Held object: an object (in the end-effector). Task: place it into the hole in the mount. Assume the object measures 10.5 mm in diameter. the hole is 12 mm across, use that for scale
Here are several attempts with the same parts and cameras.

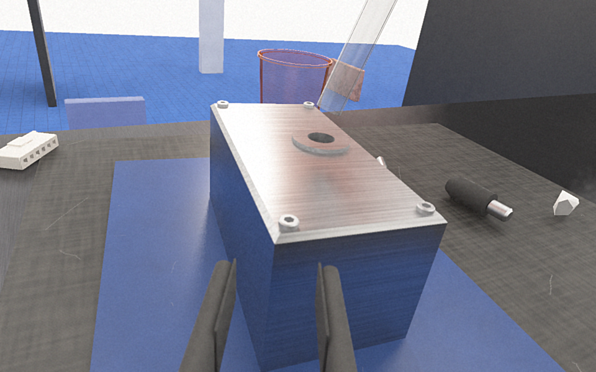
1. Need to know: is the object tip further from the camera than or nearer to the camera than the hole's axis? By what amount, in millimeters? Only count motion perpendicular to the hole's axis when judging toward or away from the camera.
Nearer, 3 mm

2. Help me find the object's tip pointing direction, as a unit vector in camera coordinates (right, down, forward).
[-0.41, 0.83, 0.37]

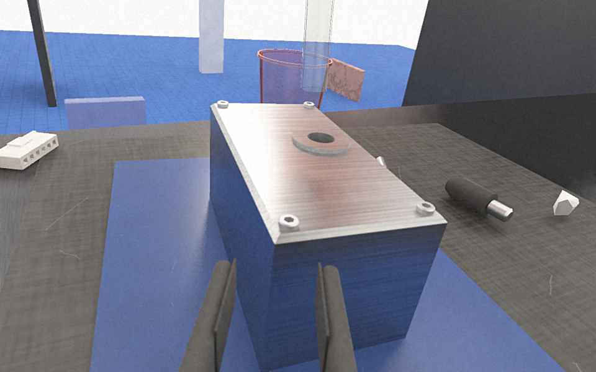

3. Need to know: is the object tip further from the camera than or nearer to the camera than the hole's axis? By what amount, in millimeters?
Nearer, 2 mm

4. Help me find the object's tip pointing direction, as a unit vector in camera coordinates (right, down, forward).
[-0.06, 0.90, 0.43]

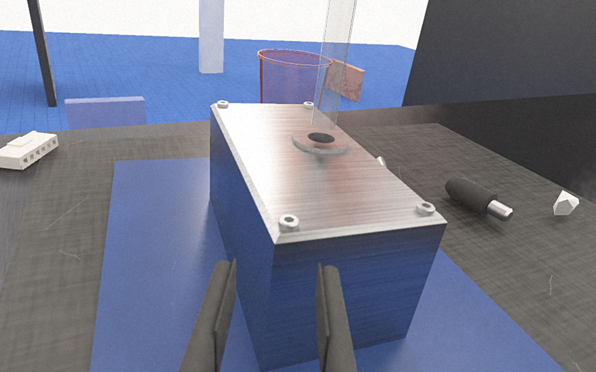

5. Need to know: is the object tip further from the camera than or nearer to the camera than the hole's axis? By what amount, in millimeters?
0 mm

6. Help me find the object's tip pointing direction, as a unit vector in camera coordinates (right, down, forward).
[-0.12, 0.87, 0.48]

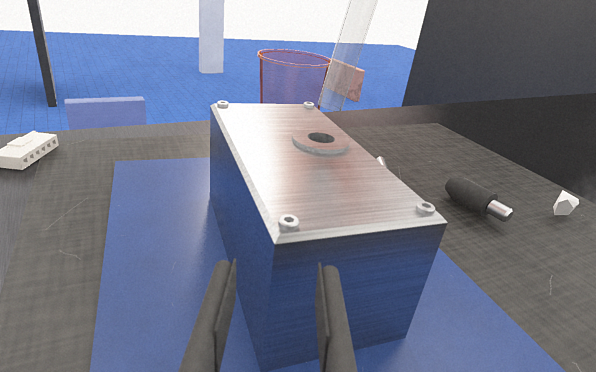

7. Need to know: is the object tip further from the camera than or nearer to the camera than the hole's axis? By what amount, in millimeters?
Further, 5 mm

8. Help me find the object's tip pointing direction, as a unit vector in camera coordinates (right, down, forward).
[-0.27, 0.86, 0.44]

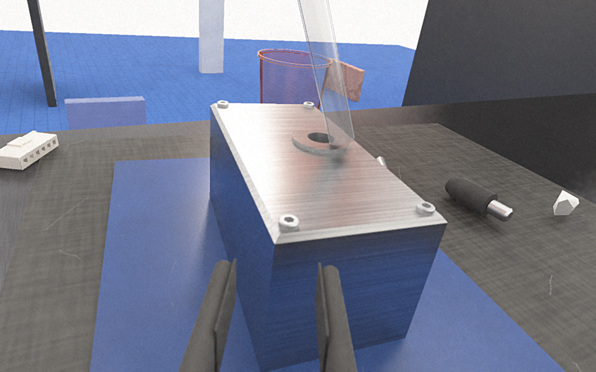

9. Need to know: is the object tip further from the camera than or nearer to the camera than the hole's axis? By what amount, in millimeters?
Nearer, 5 mm

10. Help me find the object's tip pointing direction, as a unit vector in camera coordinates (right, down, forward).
[0.24, 0.84, 0.48]

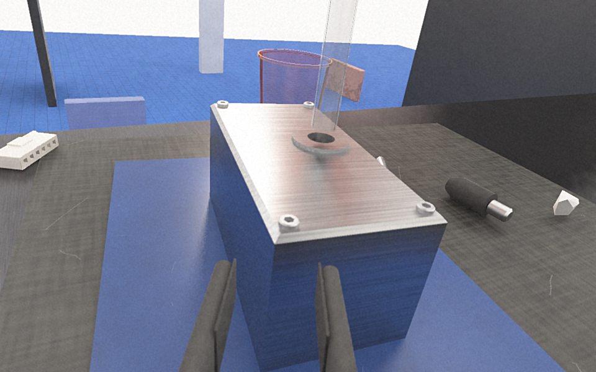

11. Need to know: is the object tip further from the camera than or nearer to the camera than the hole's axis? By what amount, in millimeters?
Nearer, 2 mm

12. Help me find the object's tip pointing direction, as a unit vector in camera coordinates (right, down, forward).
[-0.12, 0.87, 0.48]

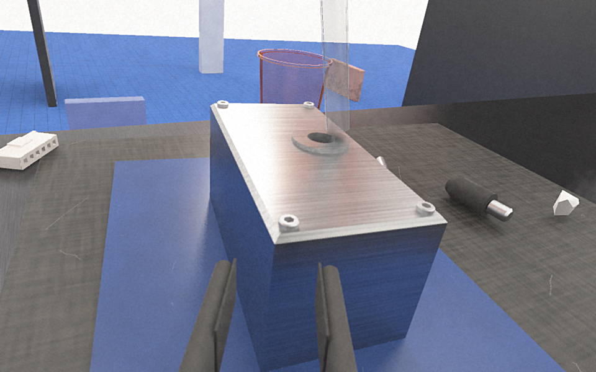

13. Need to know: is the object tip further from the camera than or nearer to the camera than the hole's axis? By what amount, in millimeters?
Further, 9 mm

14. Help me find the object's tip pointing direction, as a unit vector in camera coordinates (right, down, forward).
[0.08, 0.85, 0.51]

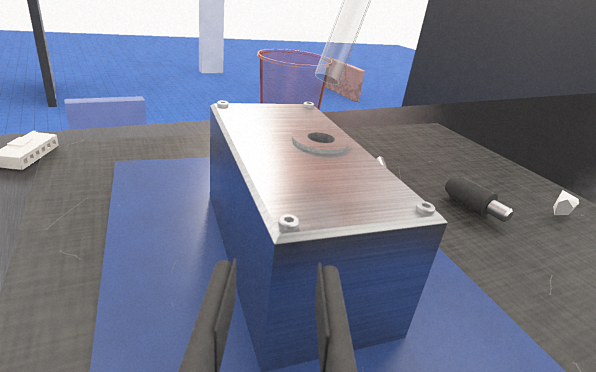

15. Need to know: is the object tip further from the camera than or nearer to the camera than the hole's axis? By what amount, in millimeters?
Nearer, 2 mm

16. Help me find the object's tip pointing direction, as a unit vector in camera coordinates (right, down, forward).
[-0.36, 0.93, 0.01]
